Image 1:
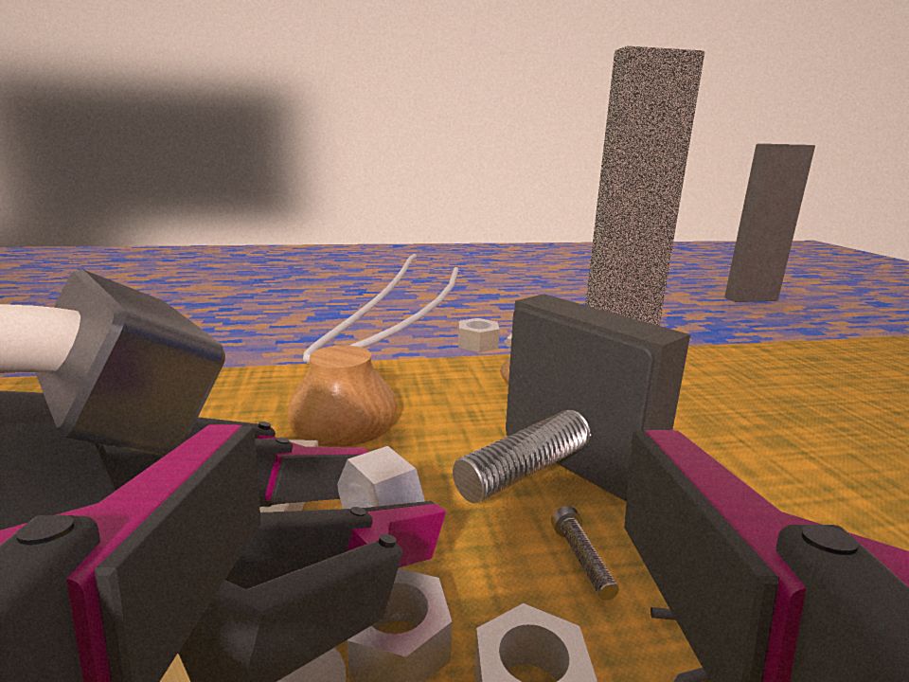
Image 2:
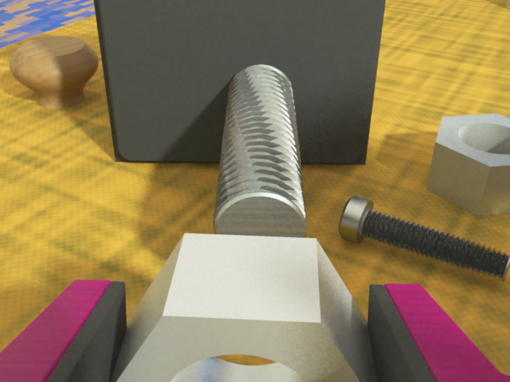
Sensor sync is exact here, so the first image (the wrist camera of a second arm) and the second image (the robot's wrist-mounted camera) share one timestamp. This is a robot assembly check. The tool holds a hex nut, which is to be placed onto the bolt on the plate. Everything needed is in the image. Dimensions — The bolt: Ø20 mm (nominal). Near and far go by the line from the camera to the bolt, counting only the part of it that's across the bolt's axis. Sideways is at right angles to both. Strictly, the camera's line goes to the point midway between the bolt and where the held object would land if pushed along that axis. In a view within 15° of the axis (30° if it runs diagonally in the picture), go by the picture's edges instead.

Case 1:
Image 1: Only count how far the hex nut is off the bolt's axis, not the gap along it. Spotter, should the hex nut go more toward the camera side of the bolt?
No
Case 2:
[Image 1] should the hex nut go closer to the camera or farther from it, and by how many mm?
farther from the camera, 3.4 mm
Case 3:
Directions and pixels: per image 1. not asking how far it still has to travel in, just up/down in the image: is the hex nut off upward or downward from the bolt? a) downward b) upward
b
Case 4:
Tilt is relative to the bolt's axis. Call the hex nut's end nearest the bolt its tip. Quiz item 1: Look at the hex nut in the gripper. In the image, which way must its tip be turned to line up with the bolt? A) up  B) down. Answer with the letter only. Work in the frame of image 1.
A
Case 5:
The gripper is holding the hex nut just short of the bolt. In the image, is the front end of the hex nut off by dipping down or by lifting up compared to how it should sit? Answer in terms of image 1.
down
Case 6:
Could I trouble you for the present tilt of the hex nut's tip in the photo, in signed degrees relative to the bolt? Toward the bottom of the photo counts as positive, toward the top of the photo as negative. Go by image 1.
+3°
